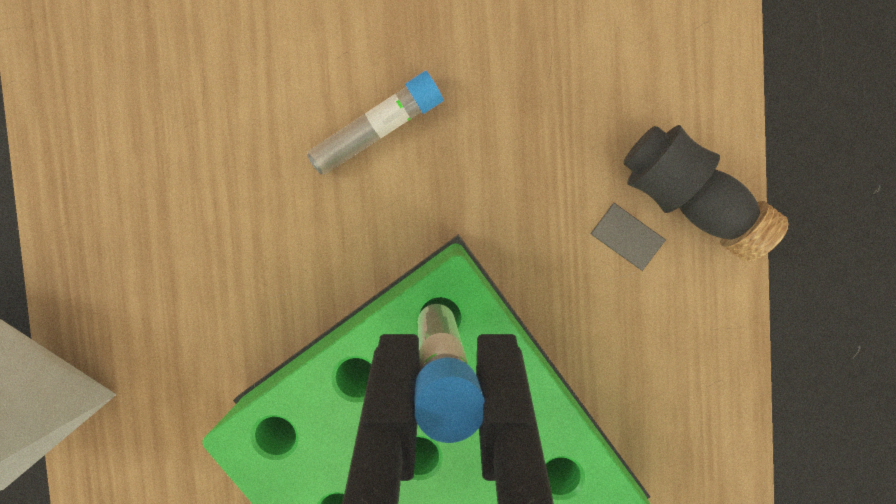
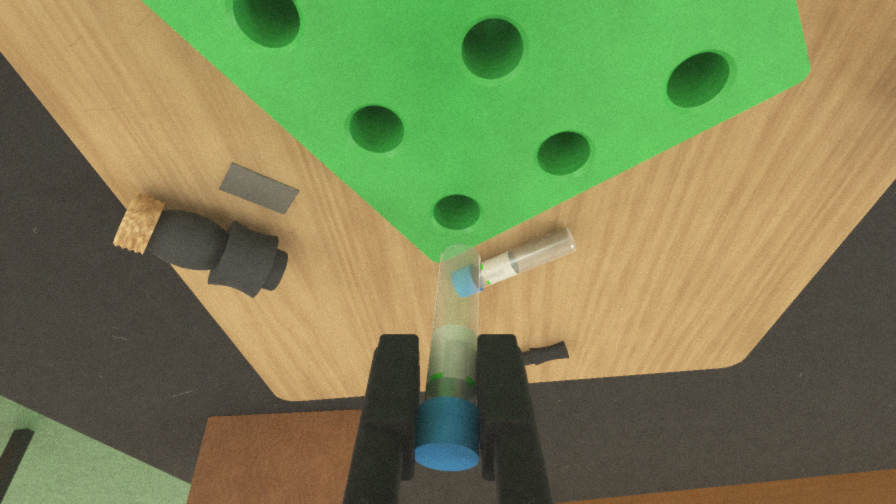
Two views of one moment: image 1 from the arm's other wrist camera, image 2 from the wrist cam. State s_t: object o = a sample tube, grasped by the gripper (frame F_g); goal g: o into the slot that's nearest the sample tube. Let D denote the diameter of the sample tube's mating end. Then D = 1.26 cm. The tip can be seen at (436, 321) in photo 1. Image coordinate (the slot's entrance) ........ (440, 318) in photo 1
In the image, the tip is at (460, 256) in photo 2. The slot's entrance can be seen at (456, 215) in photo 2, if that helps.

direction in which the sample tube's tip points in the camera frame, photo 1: [-0.07, -0.16, 0.98]
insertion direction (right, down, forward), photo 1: [0.00, -0.14, 0.99]
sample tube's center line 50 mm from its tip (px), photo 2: (450, 399)
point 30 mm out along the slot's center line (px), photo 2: (457, 284)
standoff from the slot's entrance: 15.5 mm
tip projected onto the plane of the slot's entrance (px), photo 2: (459, 223)
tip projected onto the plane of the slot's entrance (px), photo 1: (437, 309)
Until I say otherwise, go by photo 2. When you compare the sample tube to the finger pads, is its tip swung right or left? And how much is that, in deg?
right, 4°
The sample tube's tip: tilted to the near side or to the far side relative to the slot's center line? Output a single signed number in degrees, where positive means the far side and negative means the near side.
1
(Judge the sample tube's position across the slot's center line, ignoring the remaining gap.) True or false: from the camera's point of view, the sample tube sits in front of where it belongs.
False
